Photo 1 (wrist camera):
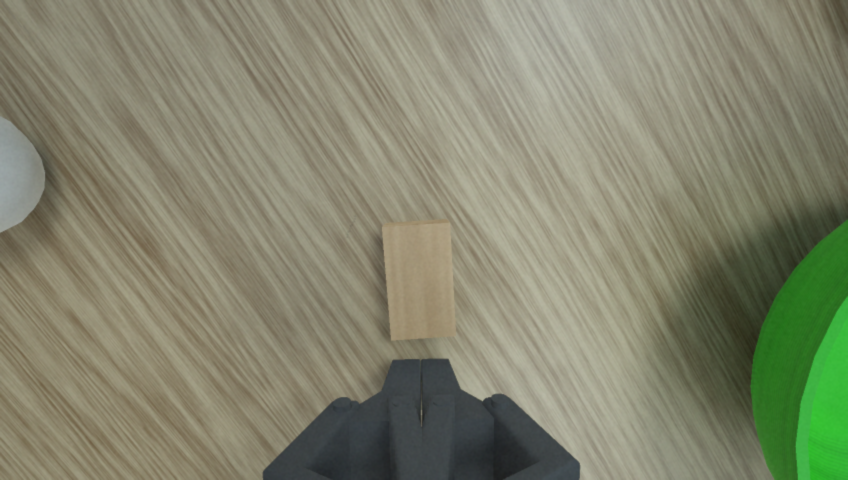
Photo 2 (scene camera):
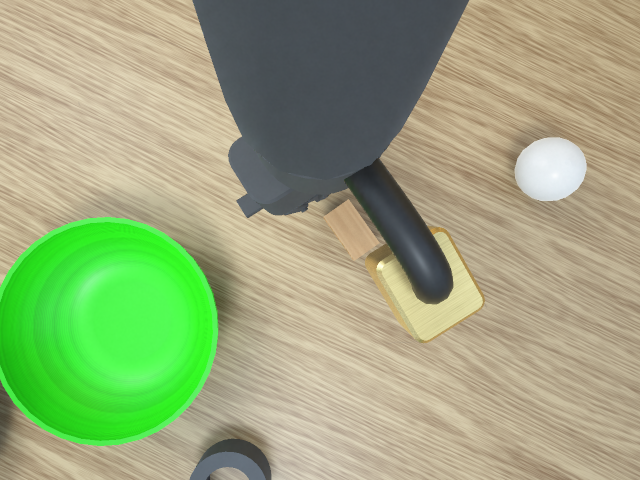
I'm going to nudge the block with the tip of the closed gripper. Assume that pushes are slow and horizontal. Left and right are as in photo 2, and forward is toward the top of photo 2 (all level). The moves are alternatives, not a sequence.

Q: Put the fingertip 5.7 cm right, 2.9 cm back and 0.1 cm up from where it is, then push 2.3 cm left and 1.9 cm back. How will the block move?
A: It slides, and turns clockwise by about 45° (seen from above).

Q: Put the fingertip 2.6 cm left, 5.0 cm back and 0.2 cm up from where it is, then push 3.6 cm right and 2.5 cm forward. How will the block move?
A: It slides, and turns clockwise by about 30° (seen from above).

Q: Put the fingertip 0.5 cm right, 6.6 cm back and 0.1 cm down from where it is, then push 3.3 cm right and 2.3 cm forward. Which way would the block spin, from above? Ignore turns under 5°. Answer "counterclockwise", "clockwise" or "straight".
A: counterclockwise

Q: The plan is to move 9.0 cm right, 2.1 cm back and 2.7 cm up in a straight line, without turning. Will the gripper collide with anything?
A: Yes

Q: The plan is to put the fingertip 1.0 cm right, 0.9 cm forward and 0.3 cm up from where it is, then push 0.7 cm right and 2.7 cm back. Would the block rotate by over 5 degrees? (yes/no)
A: no

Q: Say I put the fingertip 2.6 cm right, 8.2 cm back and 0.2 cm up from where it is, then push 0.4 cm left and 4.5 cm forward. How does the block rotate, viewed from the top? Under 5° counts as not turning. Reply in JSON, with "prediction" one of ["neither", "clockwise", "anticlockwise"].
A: {"prediction": "neither"}
